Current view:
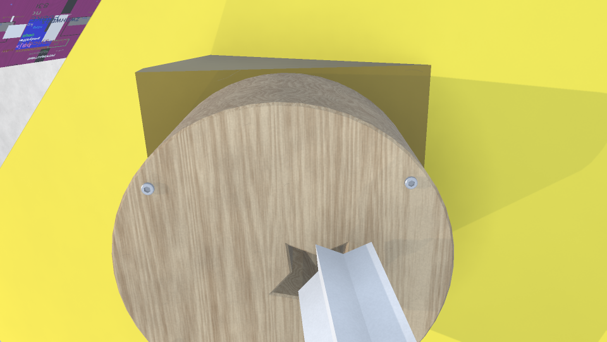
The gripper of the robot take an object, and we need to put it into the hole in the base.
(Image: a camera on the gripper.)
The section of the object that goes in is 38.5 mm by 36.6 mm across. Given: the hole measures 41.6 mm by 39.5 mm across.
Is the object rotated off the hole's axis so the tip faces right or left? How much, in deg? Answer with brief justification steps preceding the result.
Tip at [342, 275]
30 mm back along its center line: [354, 318]
If it were straight, that would be at [348, 319]
The difference has a component of 6.9 px right
At about 2.67 px/mm, that's 6.9 / 2.67 = 2.6 mm
Its tail end leans asin(2.6 / 30) = 5° that way, so its tip points left
Answer: left, 5°
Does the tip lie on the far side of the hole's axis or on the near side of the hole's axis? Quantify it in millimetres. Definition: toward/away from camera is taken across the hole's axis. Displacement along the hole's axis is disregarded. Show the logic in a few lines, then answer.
Tip at [342, 275], hole at [317, 279]
Gap along the axis ≈ 5.8 mm
Pushed straight in, it lands at [341, 267]
Its miss has a component of 10.1 px to the near side
Scale that way ≈ 1.92 px/mm
Offset = 10.1 / 1.92 = 5.3 mm
Answer: near side, 5.3 mm
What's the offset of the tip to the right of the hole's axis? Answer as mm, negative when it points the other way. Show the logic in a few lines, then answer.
Tip at [342, 275], hole at [317, 279]
Gap along the axis ≈ 5.8 mm
Pushed straight in, it lands at [341, 267]
Its miss has a component of 24.4 px right
Scale that way ≈ 2.23 px/mm
Offset = 24.4 / 2.23 = 10.9 mm
Answer: 10.9
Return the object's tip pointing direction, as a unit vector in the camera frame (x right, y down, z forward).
[-0.09, -0.35, 0.93]
